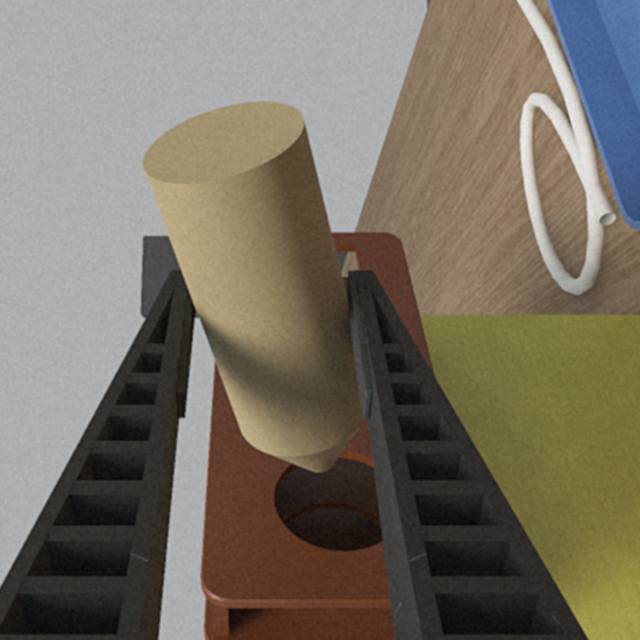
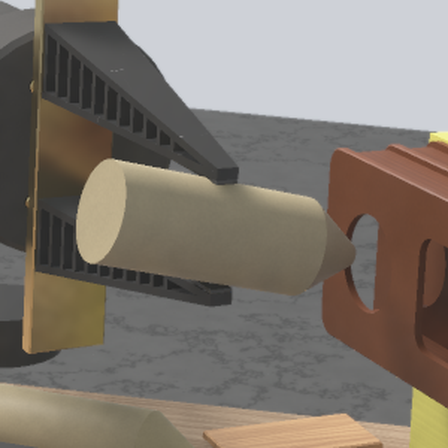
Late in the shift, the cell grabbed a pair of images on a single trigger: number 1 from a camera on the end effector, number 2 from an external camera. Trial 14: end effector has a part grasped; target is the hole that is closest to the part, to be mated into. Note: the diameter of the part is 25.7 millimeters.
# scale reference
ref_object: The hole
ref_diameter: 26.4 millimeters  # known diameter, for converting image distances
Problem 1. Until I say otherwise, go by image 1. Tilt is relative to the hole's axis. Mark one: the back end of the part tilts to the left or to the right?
left

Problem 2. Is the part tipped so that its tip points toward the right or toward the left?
Its tip points toward the right.

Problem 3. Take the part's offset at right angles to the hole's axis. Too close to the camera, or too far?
Too far.

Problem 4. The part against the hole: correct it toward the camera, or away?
toward the camera

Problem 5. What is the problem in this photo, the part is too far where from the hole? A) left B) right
A
